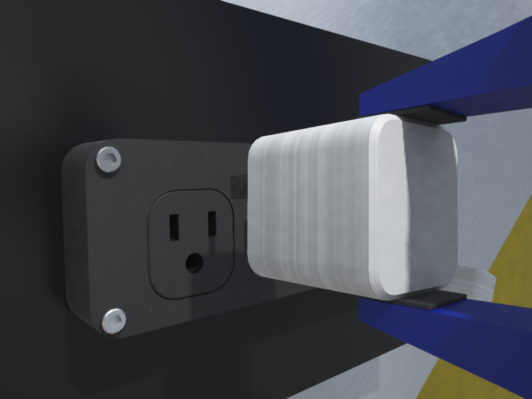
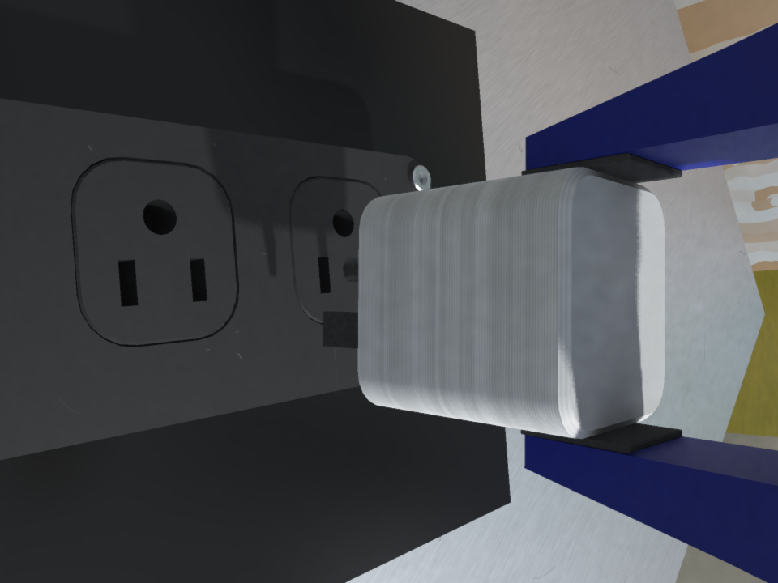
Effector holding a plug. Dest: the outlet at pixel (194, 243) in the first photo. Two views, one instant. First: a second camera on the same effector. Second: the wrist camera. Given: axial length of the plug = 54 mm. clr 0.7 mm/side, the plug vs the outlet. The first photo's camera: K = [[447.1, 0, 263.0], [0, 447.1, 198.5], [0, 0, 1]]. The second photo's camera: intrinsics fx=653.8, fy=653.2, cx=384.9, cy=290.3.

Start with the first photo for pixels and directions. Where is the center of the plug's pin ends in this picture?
[250, 206]
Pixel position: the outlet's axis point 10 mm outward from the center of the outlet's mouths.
[213, 247]
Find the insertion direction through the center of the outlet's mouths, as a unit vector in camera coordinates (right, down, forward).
[-0.64, -0.04, 0.76]
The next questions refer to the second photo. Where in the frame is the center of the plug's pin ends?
[350, 300]
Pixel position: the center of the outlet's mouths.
[345, 250]
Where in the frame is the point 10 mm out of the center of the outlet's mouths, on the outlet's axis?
[377, 245]
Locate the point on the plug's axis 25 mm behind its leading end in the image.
[453, 301]
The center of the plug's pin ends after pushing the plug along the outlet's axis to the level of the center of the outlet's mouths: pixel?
[308, 303]
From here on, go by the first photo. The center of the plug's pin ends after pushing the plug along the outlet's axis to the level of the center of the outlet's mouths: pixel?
[224, 204]
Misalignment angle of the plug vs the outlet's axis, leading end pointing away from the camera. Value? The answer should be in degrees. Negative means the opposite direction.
1.1
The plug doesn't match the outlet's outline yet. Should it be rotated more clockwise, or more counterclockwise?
It should be rotated more counterclockwise.
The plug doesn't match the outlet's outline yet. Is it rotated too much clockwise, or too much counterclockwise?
It's rotated too much clockwise.
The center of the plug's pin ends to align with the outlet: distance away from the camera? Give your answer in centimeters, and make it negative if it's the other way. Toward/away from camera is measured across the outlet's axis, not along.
-0.85
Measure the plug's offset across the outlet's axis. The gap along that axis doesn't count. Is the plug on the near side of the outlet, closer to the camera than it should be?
No
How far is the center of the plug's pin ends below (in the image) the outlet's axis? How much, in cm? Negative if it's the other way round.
-1.28
